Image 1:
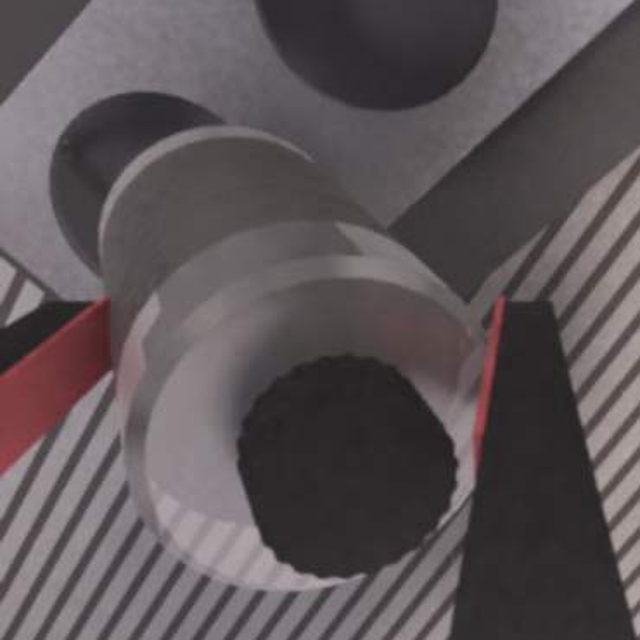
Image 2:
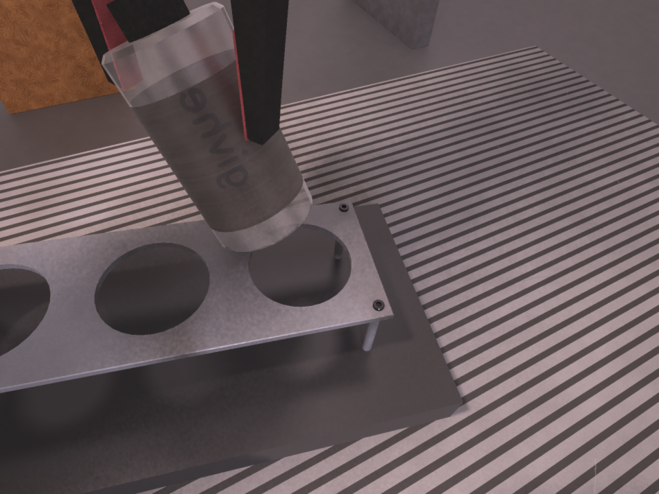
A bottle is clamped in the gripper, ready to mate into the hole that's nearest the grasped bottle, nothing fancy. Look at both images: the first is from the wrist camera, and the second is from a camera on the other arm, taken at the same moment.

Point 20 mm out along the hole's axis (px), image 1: [121, 234]
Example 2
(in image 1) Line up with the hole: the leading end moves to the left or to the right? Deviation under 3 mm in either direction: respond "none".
Left
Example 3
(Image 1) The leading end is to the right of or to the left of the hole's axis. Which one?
Right
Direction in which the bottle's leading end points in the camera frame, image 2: [0.35, 0.74, 0.57]
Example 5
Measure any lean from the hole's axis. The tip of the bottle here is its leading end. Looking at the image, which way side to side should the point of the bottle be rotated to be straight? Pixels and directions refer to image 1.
Right
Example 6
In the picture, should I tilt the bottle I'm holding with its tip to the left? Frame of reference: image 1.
No
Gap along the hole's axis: 16.0 mm
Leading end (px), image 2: [267, 220]
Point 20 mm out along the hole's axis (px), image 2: [300, 235]
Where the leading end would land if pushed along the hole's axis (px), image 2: [269, 242]
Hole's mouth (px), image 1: [163, 205]
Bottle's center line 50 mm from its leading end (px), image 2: [211, 121]
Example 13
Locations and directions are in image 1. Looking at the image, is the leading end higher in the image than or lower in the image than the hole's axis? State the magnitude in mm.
Lower, 2.3 mm
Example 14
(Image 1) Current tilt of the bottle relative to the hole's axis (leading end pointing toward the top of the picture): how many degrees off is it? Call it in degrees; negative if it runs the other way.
0
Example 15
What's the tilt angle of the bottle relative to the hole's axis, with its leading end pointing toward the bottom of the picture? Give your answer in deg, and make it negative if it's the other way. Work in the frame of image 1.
0
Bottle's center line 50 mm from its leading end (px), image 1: [277, 332]
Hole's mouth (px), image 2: [300, 262]
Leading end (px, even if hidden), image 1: [228, 239]
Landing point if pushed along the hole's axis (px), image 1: [254, 216]
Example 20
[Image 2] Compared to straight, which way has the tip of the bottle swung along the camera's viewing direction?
Toward the camera
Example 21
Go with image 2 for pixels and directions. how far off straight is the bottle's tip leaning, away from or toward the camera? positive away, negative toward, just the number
-16°
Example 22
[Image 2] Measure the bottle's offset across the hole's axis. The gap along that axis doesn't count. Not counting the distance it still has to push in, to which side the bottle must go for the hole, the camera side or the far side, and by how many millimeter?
To the camera side, 12.5 mm.
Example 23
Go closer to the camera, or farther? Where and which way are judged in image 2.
Closer.
